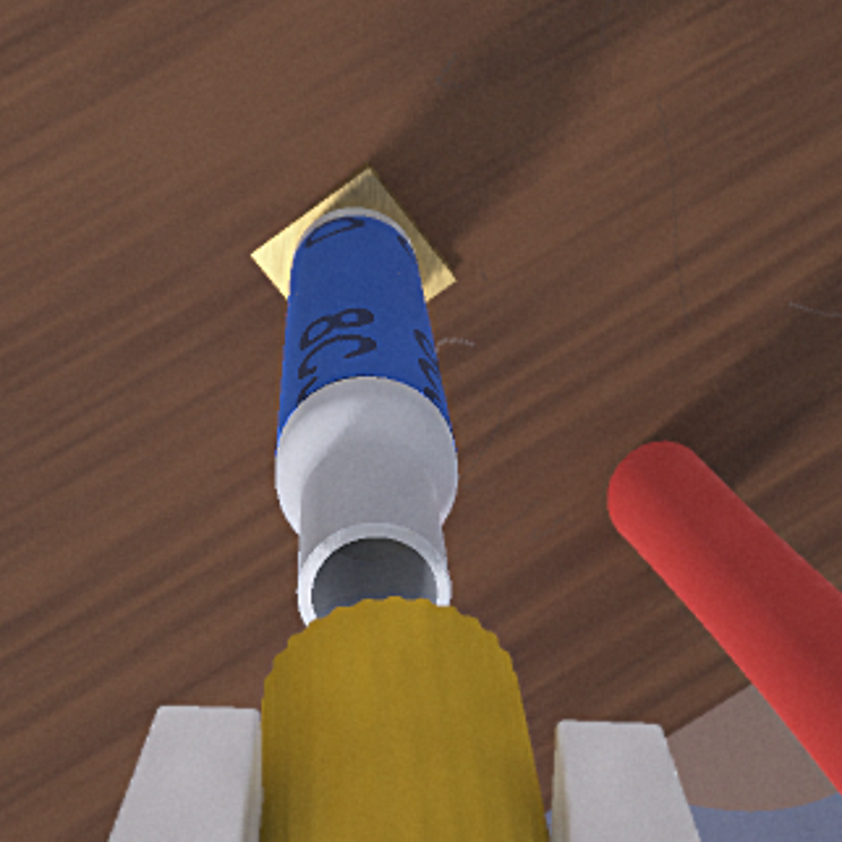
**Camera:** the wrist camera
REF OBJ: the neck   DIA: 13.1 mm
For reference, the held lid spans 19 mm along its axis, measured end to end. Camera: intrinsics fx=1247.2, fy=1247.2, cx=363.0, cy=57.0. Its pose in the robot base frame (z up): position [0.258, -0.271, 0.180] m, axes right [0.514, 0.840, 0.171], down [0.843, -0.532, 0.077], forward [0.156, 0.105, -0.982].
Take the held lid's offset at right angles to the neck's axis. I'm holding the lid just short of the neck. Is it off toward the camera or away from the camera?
It's off toward the camera.

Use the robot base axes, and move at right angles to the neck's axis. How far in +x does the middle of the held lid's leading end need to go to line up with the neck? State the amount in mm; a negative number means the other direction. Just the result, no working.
+4

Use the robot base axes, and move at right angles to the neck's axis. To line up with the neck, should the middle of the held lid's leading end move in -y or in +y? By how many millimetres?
-y, 3 mm

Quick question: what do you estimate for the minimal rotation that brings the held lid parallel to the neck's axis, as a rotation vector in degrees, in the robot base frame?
[-3, -7, -1]

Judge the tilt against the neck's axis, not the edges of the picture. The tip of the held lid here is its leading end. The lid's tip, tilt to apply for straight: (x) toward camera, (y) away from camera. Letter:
y

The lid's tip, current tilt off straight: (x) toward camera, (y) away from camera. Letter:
x

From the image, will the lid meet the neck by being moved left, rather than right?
Yes

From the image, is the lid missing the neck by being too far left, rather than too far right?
No

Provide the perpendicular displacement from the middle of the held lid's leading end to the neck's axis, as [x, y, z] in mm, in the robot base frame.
[3.7, -2.6, -0.5]
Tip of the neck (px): [374, 594]
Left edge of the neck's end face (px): [297, 600]
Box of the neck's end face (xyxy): [297, 524, 451, 663]
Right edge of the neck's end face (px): [451, 588]
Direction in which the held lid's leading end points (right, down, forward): [-0.05, -0.32, 0.95]
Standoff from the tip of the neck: 19 mm
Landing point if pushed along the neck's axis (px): [379, 545]
